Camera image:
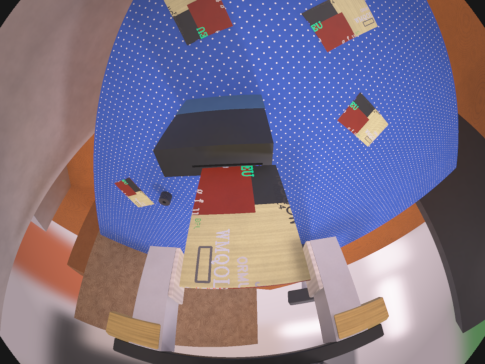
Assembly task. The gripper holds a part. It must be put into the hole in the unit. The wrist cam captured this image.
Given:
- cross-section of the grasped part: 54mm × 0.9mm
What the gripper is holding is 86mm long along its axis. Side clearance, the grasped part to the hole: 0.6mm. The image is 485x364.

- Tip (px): (239, 166)
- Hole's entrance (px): (226, 165)
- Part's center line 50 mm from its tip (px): (241, 220)
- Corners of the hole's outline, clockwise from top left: (192, 165), (262, 162), (262, 164), (192, 167)
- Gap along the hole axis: 5.8 mm
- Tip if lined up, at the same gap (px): (226, 170)
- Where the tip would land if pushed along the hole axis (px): (239, 161)

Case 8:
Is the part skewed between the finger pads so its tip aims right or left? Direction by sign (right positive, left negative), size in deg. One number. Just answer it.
0

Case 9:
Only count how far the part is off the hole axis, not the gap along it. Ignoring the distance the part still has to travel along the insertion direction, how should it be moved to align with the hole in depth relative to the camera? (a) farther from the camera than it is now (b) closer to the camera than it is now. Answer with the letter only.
a

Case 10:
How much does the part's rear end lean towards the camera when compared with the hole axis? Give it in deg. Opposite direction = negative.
8

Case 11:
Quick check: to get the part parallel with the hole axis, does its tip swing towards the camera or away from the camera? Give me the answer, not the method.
Towards
